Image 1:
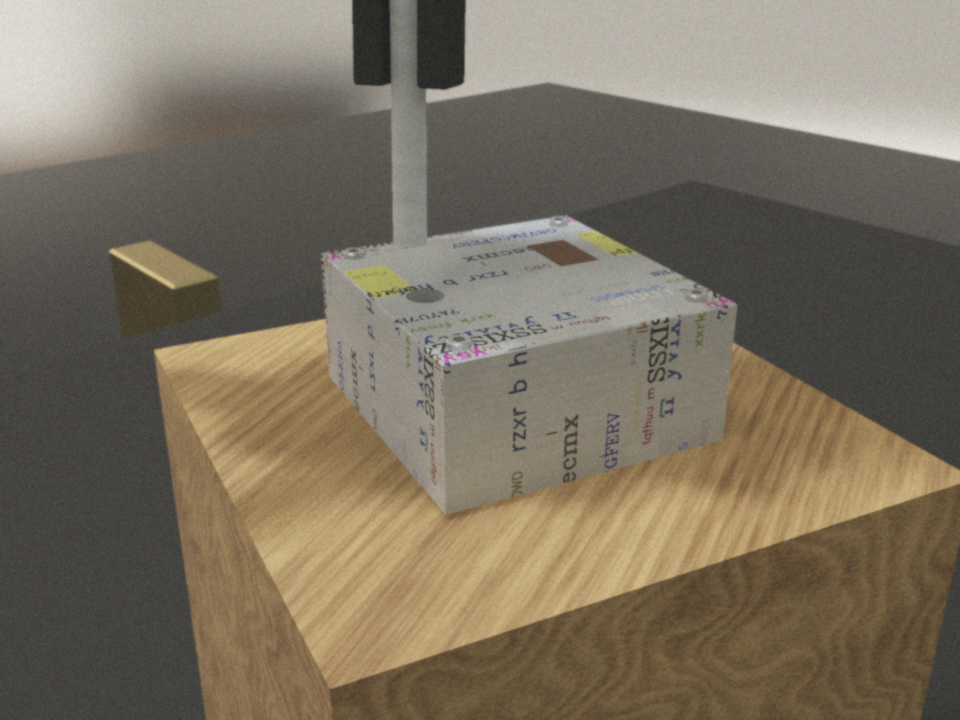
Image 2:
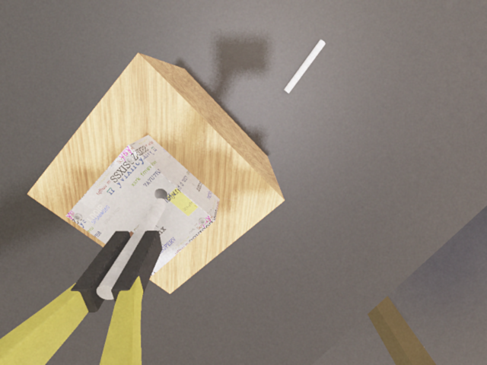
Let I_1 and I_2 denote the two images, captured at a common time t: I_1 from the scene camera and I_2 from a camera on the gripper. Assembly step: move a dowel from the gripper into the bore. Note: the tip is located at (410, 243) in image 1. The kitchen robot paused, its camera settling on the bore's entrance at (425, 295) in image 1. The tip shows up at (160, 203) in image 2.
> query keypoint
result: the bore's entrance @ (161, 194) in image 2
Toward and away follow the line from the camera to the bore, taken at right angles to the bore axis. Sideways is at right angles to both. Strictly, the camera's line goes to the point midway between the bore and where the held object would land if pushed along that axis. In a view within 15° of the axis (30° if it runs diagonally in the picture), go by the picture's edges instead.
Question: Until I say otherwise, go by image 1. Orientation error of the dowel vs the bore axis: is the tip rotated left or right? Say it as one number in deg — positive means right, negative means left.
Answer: -1
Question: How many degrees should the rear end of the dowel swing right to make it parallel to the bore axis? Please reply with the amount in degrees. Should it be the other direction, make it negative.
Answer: -1
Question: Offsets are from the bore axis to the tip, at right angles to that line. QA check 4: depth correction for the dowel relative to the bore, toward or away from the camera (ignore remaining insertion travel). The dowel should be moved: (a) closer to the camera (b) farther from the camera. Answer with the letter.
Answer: a
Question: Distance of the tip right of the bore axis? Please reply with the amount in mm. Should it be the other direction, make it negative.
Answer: -2.6
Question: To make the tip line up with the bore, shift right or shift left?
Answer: right
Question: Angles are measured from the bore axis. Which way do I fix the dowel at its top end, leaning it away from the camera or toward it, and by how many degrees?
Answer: Toward the camera, 3°
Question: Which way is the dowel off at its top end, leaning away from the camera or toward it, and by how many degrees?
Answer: Away from the camera, 3°
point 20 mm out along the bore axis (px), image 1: (422, 195)
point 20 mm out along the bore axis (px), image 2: (148, 211)
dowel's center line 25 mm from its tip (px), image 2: (143, 232)
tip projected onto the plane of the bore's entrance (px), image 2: (166, 195)
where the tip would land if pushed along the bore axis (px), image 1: (411, 293)
